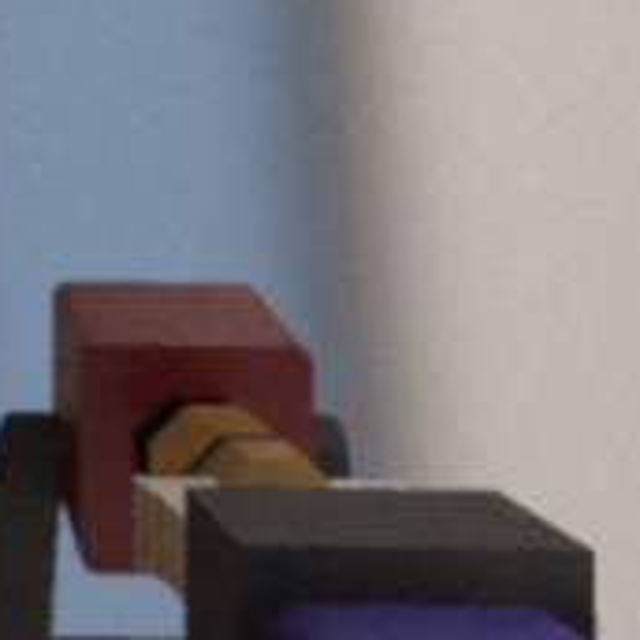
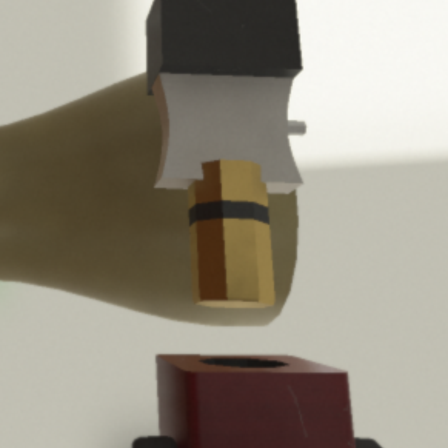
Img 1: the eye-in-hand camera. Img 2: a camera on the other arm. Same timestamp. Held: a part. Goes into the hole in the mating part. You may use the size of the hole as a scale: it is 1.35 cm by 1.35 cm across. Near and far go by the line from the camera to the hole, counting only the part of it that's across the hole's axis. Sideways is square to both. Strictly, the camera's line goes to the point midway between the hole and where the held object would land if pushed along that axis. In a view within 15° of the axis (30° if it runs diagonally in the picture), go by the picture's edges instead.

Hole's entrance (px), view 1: [196, 460]
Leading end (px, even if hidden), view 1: [211, 468]
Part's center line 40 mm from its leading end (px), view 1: [341, 592]
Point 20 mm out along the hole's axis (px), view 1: [238, 538]
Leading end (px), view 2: [233, 304]
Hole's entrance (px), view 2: [243, 362]
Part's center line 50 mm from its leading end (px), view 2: [217, 35]
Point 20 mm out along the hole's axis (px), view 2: [234, 237]
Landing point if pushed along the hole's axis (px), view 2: [236, 360]
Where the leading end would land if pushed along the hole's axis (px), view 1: [194, 436]
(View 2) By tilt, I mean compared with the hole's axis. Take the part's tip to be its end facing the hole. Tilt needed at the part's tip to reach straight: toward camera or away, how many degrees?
Away, 7.6°
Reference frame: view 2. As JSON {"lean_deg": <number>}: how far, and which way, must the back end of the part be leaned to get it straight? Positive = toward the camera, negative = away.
{"lean_deg": 7.6}
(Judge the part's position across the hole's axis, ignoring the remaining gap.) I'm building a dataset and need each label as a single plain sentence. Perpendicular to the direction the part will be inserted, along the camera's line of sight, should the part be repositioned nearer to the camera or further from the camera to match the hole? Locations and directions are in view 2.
It should be repositioned nearer to the camera.
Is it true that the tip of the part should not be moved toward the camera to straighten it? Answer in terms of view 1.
No
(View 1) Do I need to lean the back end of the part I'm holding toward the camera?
No.
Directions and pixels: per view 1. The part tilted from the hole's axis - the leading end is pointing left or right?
Left
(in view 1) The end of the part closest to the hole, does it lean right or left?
It leans left.
